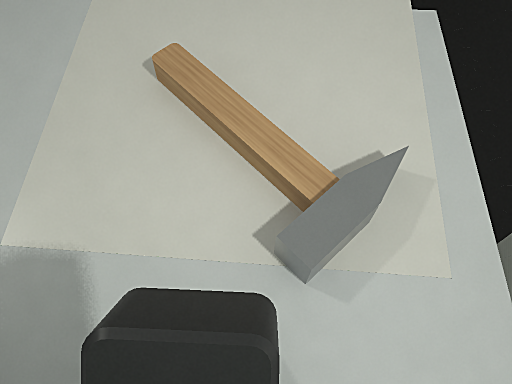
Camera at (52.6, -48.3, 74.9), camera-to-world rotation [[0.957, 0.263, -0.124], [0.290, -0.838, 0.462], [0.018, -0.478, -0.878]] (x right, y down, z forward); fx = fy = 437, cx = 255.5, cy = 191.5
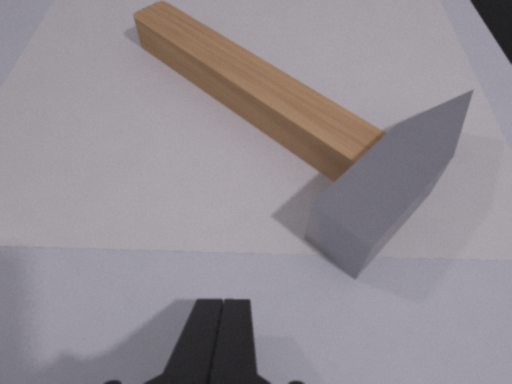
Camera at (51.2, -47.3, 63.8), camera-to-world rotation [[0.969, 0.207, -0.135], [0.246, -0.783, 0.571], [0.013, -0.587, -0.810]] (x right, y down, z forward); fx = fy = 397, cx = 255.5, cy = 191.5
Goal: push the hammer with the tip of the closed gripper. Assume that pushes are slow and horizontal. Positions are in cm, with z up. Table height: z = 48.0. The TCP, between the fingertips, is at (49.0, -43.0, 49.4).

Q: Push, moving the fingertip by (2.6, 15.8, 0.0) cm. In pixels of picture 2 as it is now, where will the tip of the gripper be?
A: (346, 69)

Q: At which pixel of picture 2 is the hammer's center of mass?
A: (376, 170)

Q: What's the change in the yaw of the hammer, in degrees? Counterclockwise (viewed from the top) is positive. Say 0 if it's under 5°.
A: -55

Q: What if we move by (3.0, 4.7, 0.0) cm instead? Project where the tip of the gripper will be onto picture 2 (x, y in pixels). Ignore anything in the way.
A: (323, 230)
